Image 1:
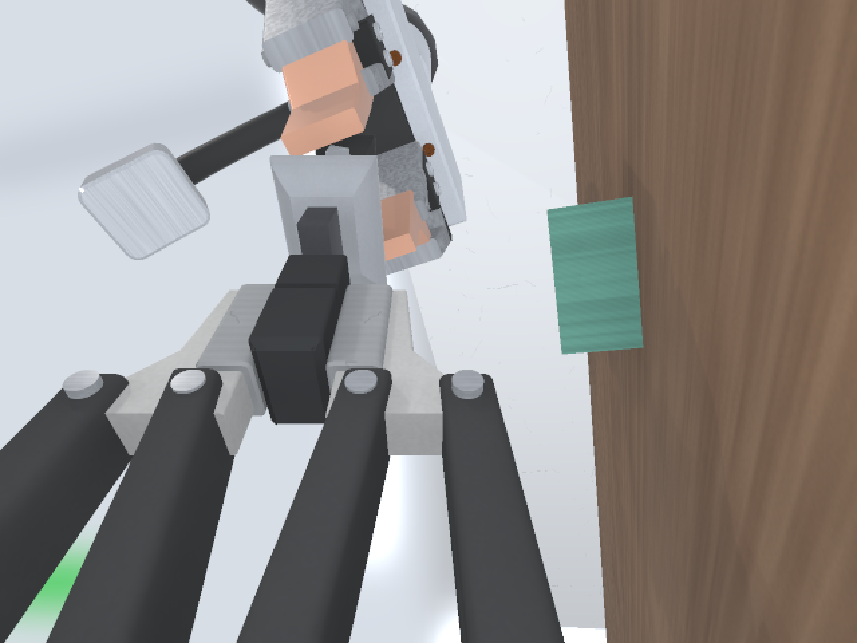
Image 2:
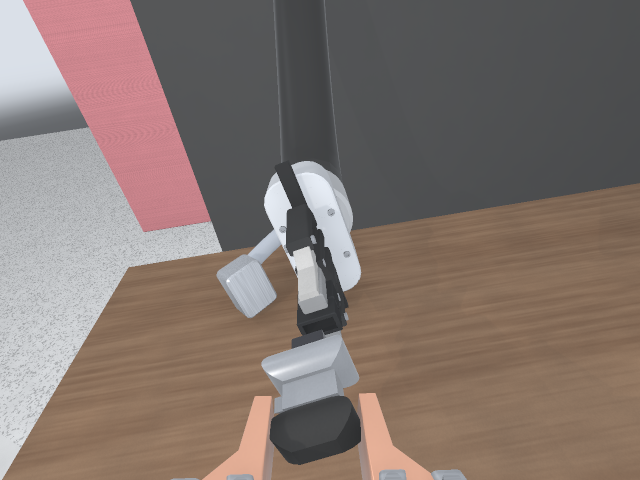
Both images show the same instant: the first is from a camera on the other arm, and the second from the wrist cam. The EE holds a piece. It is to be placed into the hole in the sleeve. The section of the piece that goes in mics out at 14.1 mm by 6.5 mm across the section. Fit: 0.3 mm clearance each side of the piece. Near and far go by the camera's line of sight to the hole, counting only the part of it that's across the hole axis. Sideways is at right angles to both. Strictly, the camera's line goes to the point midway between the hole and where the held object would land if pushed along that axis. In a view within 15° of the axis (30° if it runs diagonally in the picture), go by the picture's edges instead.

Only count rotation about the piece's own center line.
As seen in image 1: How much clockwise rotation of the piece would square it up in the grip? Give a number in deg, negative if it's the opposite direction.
-19

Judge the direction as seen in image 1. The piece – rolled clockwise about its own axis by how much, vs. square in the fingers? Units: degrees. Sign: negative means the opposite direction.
19

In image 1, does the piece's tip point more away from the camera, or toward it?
Toward
